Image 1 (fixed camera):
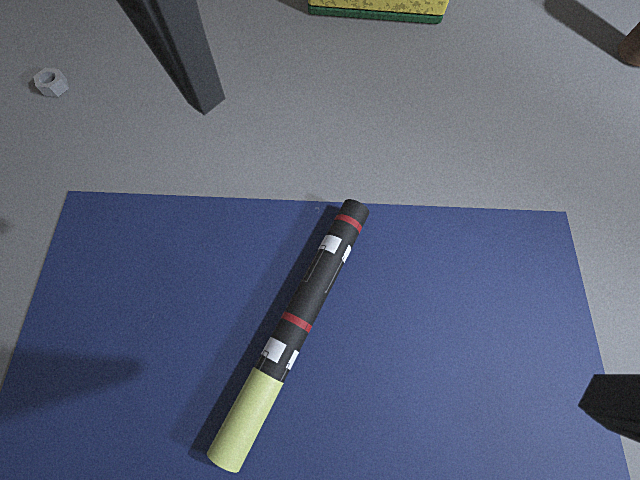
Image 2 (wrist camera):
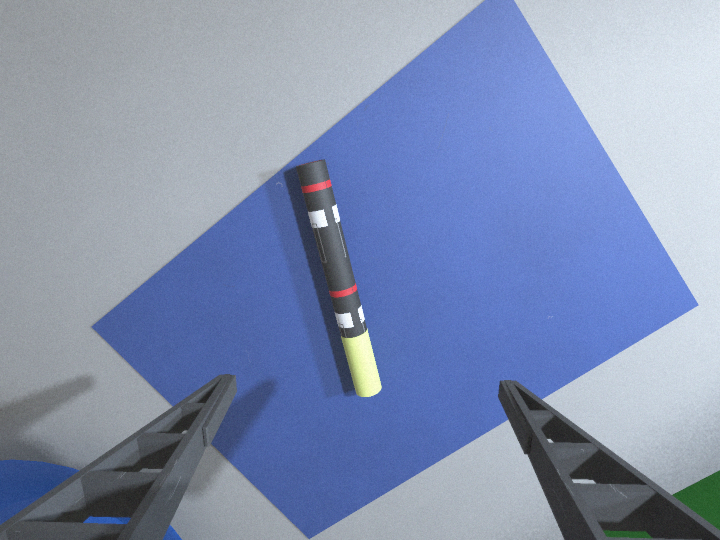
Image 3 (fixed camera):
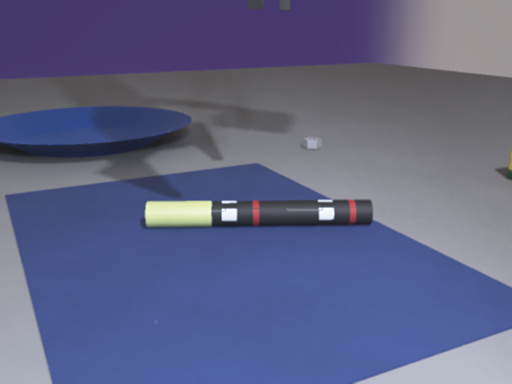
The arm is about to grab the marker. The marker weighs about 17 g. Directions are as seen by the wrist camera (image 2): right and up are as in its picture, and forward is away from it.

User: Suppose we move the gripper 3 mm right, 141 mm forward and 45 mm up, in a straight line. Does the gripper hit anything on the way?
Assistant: Yes.

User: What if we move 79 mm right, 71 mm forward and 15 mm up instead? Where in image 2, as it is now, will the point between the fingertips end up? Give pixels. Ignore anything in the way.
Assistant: (532, 315)

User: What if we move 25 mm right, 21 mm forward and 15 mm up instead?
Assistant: (436, 329)

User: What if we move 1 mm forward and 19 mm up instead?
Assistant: (366, 325)

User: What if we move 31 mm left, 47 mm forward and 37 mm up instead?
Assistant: (291, 268)
